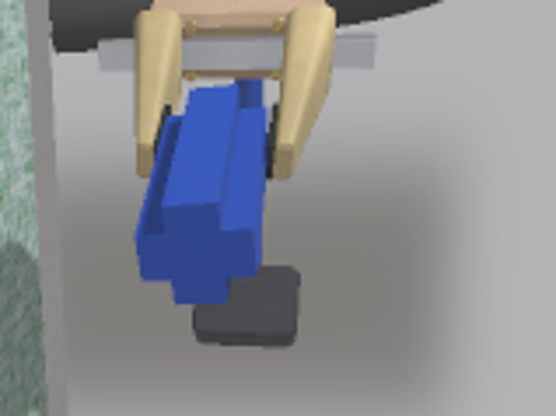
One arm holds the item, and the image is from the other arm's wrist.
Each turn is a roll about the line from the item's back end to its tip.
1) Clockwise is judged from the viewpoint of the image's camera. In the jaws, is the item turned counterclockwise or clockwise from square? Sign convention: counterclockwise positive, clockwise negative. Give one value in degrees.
5
